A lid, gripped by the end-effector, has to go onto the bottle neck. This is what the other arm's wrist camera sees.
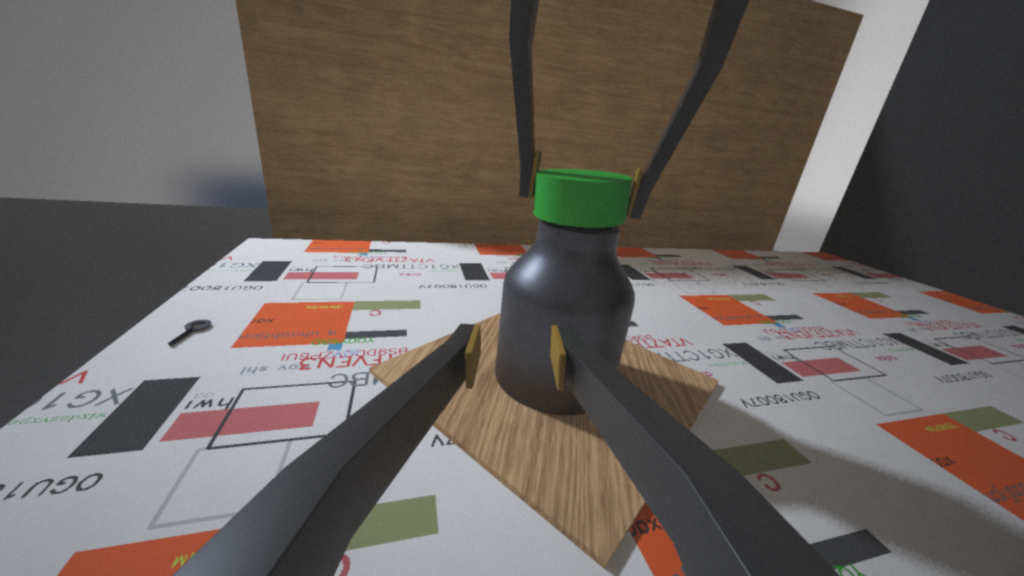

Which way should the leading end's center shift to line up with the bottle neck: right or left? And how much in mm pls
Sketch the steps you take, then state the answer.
Leading end at [578, 215], bottle neck at [579, 221]
Gap along the axis ≈ 4.4 mm
Pushed straight on, it lands at [577, 222]
Its miss has a component of 1.7 px left
Scale that way ≈ 1.5 px/mm
Offset = 1.7 / 1.5 = 1.1 mm
Answer: Right, 1.1 mm

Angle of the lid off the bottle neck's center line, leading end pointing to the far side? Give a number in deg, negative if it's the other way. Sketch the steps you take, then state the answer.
If it were straight, the lid would be seen about 79° from end-on
It's seen about 78° from end-on
Its top leans 79 - 78 = 1° to the near side, so its leading end points to the far side
Answer: 1

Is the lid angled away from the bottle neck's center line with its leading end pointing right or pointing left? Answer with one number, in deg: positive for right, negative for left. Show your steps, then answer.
Leading end at [578, 215]
20 mm back along its center line: [582, 184]
If it were straight, that would be at [584, 185]
The difference has a component of 1.7 px left
At about 1.57 px/mm, that's 1.7 / 1.57 = 1.1 mm
Its top leans asin(1.1 / 20) = 3° that way, so its leading end points right
Answer: 3
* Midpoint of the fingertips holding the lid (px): [578, 206]
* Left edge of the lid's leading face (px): [534, 212]
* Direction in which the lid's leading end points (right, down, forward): [-0.05, 0.91, 0.41]
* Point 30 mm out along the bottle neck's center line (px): [587, 175]
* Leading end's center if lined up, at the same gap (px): [580, 215]
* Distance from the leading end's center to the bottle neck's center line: 2.7 mm
